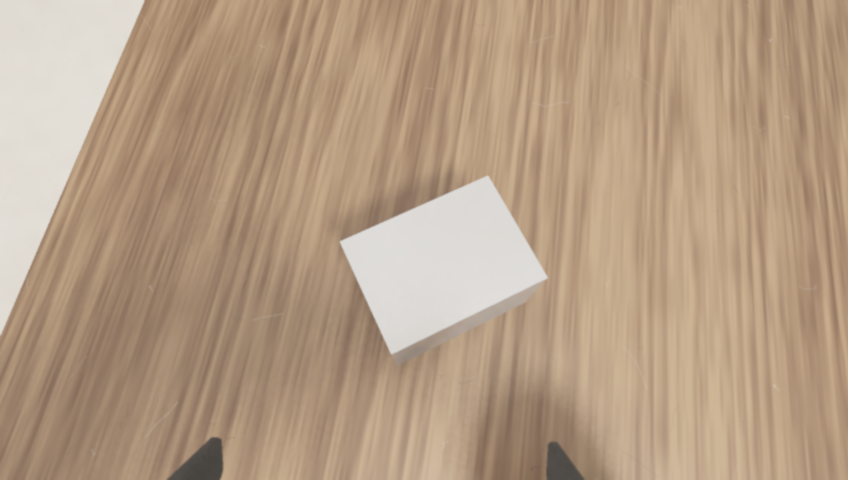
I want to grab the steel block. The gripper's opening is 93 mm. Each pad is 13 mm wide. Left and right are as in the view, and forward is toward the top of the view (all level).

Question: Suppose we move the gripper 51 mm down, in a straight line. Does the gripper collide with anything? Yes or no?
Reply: No
